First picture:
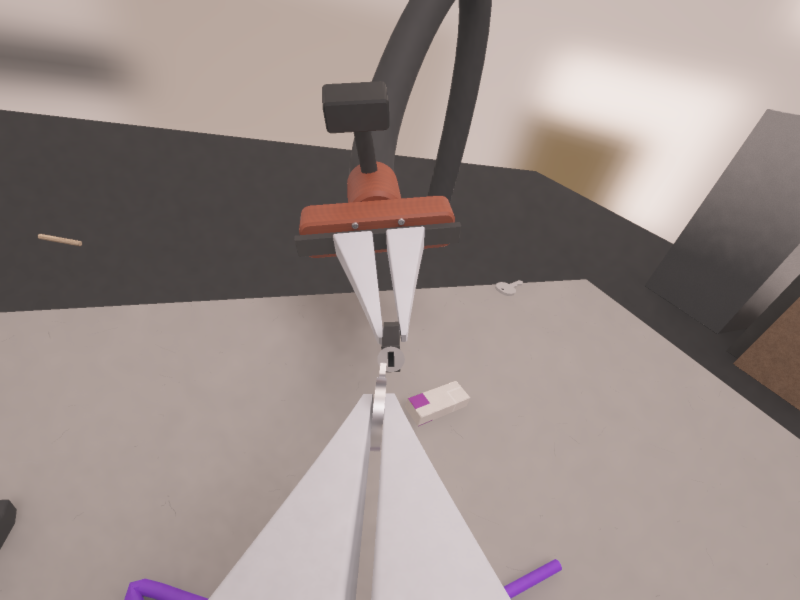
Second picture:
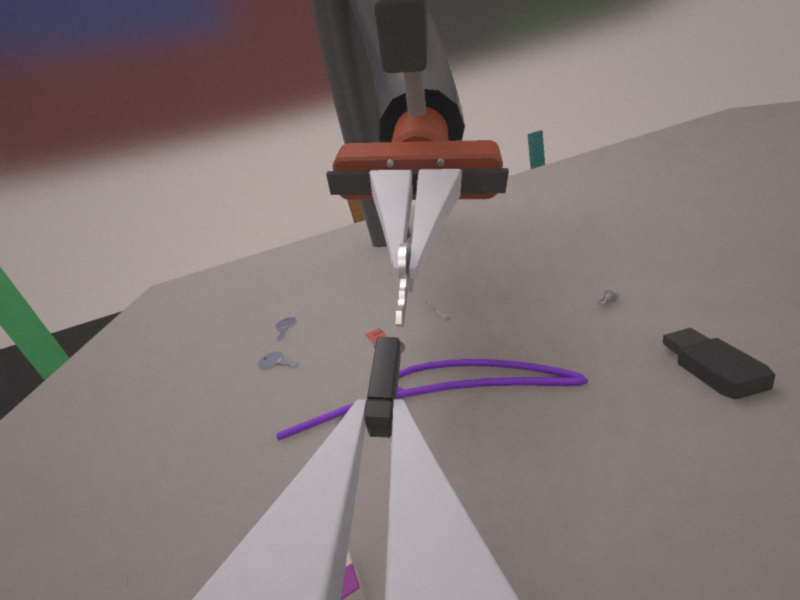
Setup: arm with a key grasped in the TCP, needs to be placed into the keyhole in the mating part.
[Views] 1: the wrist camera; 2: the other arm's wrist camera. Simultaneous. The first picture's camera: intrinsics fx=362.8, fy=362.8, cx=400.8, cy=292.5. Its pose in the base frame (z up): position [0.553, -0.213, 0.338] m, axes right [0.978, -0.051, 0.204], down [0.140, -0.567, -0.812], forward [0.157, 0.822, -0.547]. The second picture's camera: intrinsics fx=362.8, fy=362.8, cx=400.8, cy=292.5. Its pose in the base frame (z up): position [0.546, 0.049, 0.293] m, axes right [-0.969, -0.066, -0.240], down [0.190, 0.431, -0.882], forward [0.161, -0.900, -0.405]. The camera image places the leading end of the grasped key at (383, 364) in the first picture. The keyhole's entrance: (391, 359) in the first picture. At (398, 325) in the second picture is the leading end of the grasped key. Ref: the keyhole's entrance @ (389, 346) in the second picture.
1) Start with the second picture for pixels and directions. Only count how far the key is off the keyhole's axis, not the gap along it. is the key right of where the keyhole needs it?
yes

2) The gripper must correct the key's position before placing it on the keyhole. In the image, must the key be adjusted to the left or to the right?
To the left

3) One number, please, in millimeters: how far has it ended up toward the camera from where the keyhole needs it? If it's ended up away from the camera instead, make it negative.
+2.6 mm

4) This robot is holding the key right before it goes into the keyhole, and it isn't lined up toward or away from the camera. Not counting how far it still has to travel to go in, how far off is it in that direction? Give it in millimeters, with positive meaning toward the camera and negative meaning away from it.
+2.6 mm

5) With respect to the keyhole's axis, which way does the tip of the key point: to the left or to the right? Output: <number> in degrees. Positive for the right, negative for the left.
-1

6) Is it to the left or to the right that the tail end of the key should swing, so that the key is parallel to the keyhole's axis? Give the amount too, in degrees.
left, 1°

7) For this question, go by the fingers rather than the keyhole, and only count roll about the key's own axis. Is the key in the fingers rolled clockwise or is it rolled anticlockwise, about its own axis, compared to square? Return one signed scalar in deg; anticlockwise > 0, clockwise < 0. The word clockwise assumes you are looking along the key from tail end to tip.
-6
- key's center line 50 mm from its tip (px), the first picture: (376, 431)
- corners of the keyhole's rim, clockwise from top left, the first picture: (387, 351), (394, 351), (394, 367), (388, 367)
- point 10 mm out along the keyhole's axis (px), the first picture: (390, 368)
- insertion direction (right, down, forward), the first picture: [-0.01, -0.26, 0.97]
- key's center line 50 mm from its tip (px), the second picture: (408, 255)
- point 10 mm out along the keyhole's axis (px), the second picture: (391, 328)
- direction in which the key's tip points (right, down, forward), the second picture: [-0.10, 0.71, -0.70]
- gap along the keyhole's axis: 10.2 mm
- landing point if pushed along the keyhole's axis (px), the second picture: (396, 344)
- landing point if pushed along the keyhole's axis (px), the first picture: (384, 355)
